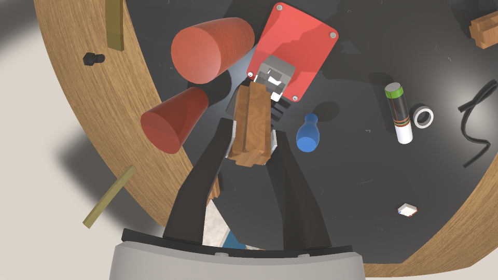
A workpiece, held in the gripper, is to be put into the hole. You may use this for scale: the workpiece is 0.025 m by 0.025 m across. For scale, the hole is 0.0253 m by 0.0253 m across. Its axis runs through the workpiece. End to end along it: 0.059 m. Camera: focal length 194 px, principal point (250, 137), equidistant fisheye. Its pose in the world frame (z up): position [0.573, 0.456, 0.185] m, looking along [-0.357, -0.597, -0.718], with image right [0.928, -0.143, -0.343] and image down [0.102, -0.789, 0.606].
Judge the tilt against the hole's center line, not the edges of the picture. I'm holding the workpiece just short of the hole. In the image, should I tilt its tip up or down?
Down
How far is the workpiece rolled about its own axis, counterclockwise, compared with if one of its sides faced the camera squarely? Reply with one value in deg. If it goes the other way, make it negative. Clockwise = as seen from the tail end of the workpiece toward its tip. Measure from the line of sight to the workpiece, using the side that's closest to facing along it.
-15
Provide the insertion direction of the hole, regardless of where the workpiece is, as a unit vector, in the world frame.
[0.00, 0.00, -1.00]
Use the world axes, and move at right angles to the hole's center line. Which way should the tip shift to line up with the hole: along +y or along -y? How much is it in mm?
+y, 0.8 mm
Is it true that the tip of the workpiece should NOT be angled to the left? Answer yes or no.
yes
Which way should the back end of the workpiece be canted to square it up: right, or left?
It should be canted left.
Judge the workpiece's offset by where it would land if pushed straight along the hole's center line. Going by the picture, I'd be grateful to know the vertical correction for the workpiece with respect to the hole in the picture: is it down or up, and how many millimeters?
Up, 2.1 mm
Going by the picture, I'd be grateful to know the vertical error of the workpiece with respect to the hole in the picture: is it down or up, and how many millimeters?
Down, 2.1 mm
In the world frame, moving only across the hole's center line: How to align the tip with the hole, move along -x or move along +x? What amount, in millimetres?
+x, 8.9 mm
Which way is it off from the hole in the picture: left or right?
Left
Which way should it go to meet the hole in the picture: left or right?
Right
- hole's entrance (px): (270, 83)
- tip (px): (253, 92)
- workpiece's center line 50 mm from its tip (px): (249, 146)
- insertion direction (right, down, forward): [0.34, -0.61, 0.72]
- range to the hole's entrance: 17.2 cm
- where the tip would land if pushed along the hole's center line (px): (260, 83)
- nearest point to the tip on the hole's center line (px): (263, 92)
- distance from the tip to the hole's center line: 8.9 mm
